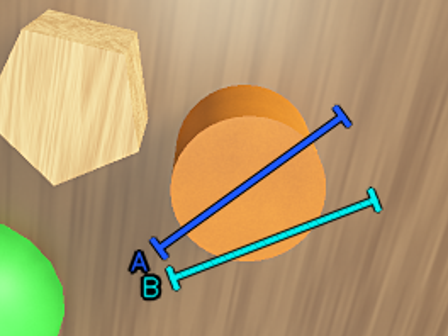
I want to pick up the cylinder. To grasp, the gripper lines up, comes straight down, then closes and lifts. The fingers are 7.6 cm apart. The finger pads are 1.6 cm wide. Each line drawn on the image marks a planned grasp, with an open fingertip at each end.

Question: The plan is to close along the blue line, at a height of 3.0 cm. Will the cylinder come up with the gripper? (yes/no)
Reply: yes
